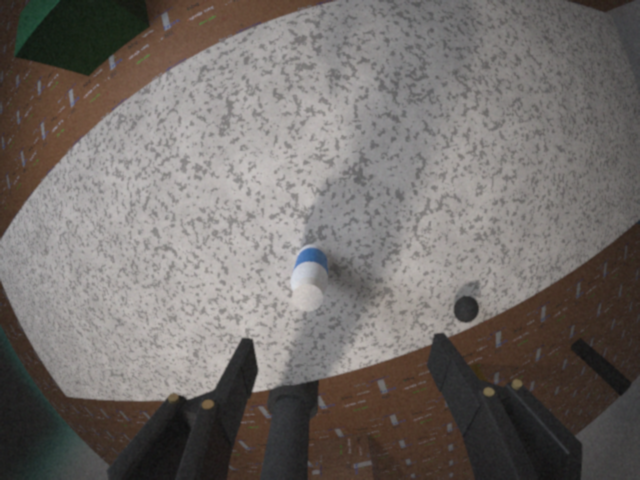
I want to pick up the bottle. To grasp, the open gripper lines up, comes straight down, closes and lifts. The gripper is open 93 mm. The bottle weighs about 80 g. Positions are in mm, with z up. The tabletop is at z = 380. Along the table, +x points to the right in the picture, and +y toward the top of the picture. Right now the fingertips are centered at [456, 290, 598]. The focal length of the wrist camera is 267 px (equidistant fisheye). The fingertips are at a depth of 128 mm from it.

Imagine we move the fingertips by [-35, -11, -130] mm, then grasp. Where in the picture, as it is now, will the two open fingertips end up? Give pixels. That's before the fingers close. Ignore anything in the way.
[252, 278] and [346, 278]

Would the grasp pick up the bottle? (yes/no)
yes

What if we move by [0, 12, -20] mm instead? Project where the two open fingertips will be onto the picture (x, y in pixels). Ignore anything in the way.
[261, 317] and [422, 313]
